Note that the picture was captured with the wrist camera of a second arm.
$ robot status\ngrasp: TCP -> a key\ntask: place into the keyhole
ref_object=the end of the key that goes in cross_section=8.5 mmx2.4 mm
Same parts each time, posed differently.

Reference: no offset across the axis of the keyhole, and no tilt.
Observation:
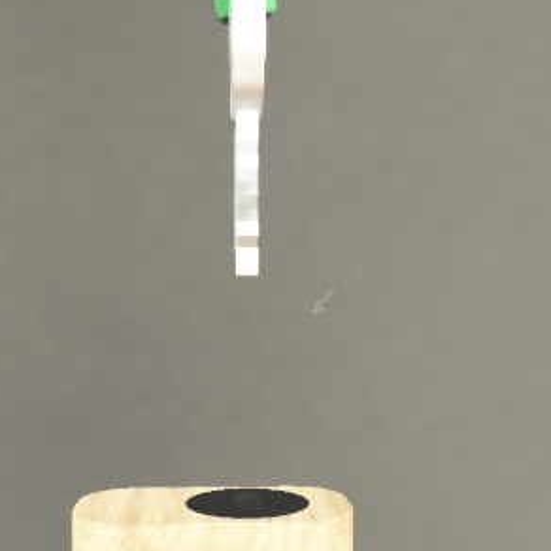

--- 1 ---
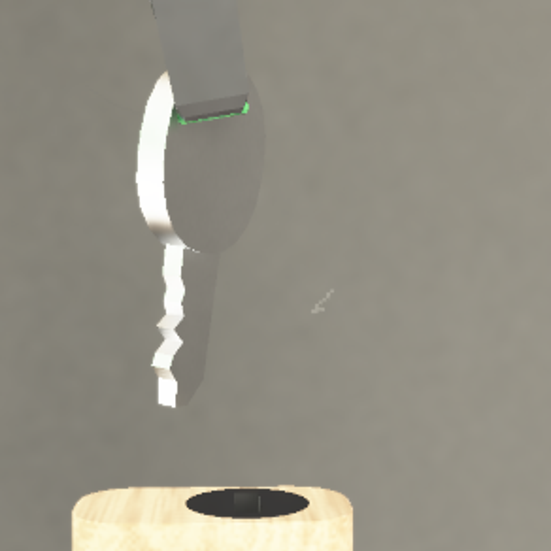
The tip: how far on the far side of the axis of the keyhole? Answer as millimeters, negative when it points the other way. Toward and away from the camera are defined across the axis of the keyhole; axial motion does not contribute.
2.0
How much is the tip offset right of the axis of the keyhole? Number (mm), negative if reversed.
-8.7
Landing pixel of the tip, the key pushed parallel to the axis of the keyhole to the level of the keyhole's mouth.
[173, 499]
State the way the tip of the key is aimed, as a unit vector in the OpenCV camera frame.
[-0.13, 0.99, -0.03]

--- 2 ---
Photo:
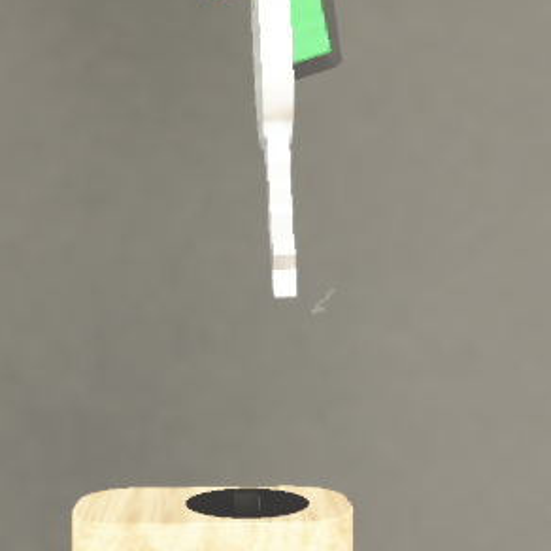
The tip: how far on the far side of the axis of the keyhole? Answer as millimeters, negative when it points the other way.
0.2
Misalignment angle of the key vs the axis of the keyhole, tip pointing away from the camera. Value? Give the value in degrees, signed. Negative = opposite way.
-7
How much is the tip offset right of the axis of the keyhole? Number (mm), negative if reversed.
4.5
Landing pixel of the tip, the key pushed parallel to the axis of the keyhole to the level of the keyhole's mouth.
[285, 502]
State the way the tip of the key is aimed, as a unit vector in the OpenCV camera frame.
[0.05, 0.99, -0.16]

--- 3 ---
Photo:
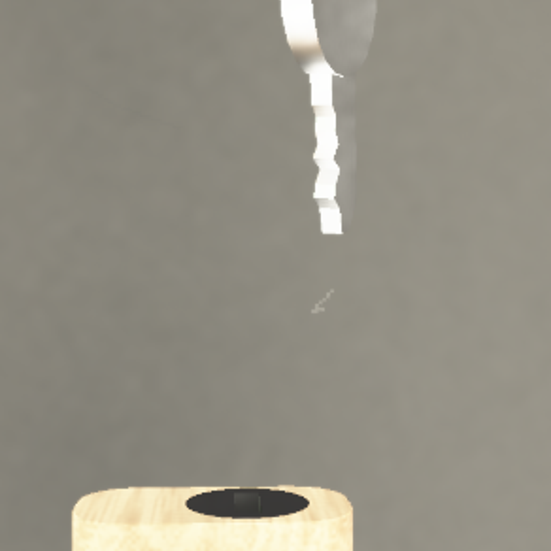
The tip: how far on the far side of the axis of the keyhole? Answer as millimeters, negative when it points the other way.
1.0
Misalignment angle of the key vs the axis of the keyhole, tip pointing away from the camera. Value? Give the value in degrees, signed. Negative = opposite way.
12
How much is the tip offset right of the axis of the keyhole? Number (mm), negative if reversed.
10.5
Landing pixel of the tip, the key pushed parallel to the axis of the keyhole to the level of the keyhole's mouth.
[337, 501]
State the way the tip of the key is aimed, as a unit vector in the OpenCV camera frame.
[0.03, 0.98, 0.18]

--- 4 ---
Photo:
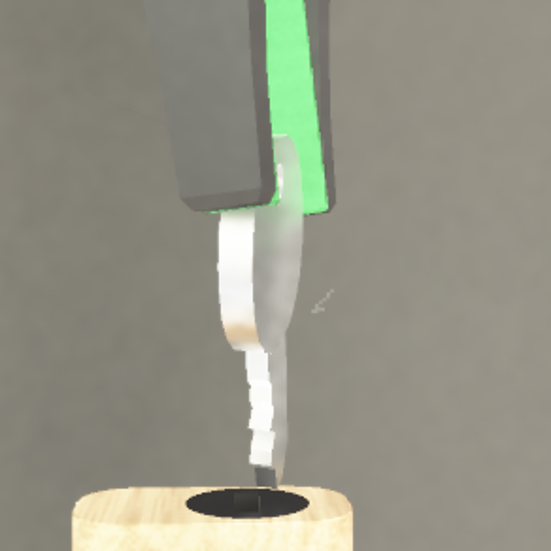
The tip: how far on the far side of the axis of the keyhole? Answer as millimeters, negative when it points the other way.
0.2
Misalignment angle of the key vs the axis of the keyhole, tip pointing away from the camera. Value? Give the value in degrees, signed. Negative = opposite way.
20
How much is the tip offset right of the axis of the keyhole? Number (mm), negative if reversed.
2.6
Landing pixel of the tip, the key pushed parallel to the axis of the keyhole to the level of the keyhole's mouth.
[269, 502]
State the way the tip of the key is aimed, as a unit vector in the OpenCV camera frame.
[0.02, 0.95, 0.31]

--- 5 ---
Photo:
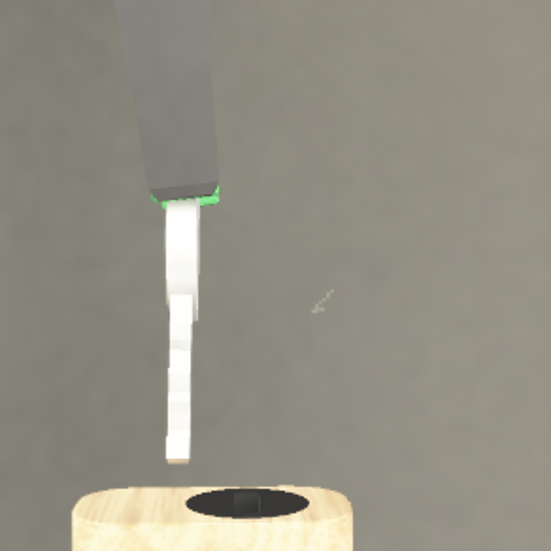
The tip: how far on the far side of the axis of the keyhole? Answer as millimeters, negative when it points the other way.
-2.4
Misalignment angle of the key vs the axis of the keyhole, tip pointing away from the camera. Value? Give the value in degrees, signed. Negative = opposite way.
-25
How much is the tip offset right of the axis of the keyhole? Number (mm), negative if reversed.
-8.0
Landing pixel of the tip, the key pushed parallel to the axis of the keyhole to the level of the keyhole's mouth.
[178, 508]
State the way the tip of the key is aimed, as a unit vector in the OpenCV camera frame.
[0.00, 0.89, -0.45]

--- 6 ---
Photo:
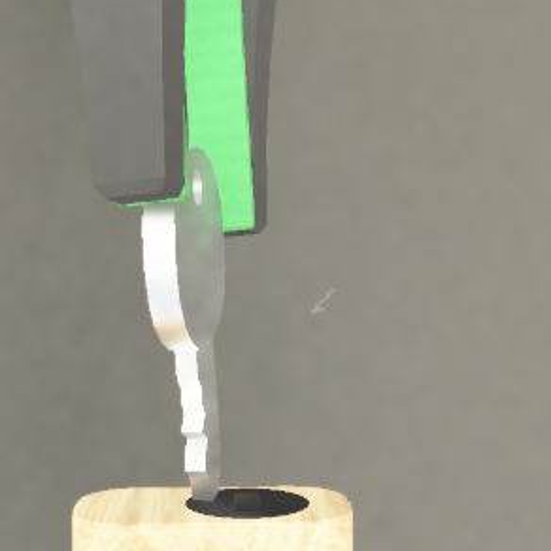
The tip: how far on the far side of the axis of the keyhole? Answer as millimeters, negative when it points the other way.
1.7
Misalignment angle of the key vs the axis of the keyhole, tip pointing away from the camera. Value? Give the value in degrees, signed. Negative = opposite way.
7
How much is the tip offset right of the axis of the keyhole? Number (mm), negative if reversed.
-4.9
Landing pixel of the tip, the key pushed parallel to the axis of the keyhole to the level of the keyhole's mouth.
[205, 499]
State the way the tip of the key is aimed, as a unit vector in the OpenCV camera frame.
[0.07, 0.99, 0.10]

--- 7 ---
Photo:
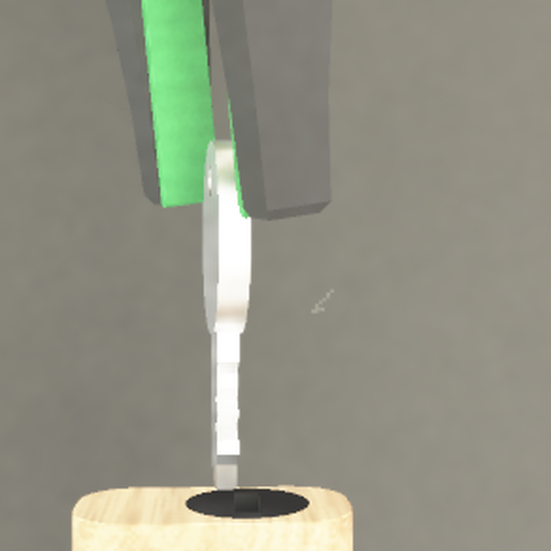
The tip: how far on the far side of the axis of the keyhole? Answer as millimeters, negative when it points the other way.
2.5
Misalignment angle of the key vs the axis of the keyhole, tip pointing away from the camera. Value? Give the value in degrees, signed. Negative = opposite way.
0
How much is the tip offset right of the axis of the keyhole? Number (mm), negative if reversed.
-2.6
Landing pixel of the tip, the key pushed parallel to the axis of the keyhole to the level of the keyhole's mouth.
[225, 497]
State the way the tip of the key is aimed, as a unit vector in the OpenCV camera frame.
[0.00, 1.00, -0.03]
